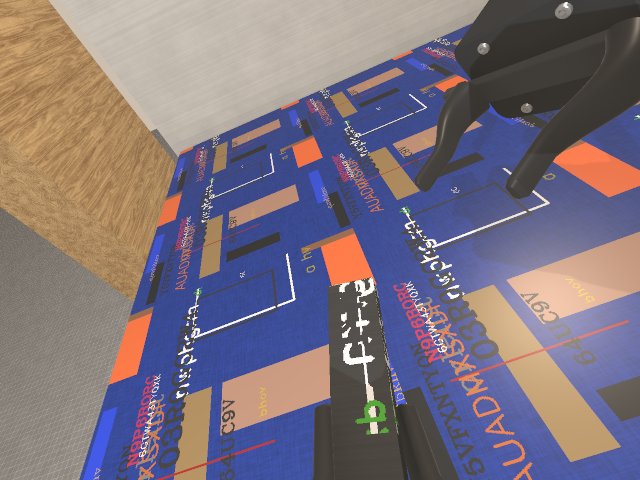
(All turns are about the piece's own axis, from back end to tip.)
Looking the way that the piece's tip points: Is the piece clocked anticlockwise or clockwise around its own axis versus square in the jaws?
anticlockwise
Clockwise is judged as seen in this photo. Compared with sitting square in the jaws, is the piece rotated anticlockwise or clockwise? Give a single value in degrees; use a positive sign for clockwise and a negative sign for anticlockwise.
-19
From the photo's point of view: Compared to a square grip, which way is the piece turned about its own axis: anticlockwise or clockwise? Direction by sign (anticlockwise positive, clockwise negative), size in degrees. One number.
+19
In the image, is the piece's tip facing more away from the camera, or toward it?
away
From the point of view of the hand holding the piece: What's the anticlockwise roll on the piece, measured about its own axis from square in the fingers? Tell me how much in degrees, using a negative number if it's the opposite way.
+19
